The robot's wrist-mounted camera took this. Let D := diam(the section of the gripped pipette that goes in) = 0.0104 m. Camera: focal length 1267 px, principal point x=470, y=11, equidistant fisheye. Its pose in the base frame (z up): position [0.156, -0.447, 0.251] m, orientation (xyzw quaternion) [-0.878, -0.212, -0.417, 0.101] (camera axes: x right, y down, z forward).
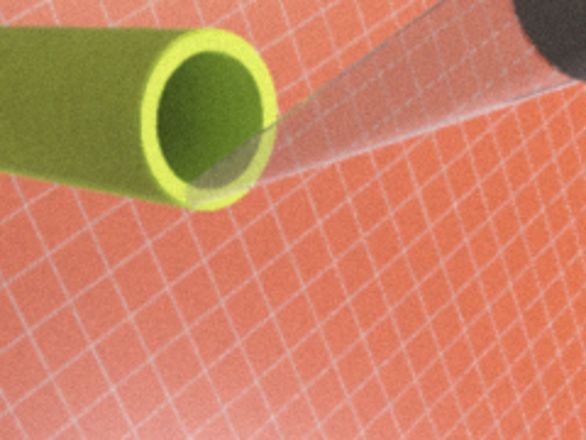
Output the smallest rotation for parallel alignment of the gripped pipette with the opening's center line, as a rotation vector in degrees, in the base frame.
[14, 17, 0]
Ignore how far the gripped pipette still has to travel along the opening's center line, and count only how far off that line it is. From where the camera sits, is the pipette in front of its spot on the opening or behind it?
in front
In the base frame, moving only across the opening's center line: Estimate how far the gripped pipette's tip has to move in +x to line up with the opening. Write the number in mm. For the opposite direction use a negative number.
3
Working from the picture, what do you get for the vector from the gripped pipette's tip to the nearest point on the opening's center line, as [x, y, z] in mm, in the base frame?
[2.8, 8.9, 0.0]
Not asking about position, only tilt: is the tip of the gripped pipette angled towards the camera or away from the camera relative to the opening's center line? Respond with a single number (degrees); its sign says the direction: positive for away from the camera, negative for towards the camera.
12
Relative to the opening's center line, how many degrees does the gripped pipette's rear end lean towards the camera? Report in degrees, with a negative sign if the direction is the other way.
12
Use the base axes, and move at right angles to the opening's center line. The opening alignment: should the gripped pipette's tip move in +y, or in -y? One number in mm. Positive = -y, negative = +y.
-9
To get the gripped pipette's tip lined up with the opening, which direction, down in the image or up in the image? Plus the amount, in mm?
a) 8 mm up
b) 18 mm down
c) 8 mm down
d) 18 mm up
a
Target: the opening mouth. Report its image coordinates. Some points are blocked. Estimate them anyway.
x=211, y=120
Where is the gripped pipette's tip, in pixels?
x=193, y=194
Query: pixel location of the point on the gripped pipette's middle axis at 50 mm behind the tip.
x=535, y=20
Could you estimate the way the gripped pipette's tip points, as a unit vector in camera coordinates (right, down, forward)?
[-0.63, 0.34, 0.70]
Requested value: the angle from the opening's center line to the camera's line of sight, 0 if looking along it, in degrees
39°
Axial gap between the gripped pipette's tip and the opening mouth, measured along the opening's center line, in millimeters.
5 mm
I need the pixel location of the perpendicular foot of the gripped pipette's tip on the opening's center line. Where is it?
x=242, y=123
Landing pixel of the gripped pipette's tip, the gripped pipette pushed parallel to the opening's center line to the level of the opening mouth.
x=162, y=189
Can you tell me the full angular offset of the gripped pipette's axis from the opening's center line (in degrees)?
22°
